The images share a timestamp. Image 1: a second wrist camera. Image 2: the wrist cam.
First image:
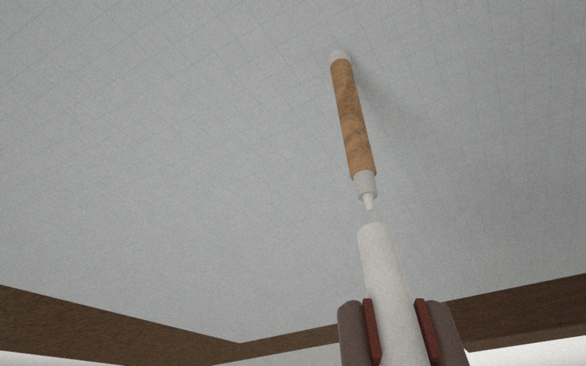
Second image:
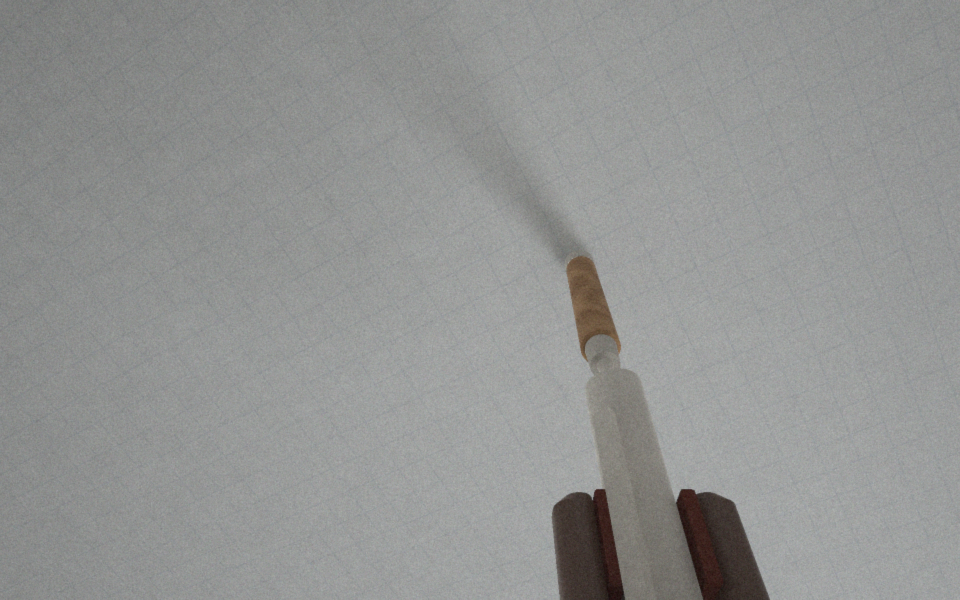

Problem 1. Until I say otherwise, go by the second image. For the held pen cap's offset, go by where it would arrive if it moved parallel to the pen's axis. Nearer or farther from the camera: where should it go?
farther
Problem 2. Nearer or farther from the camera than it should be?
nearer
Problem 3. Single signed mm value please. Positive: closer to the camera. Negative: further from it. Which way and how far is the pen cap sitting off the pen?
1.9
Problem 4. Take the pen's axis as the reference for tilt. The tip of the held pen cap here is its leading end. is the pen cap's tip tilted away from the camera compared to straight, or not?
no
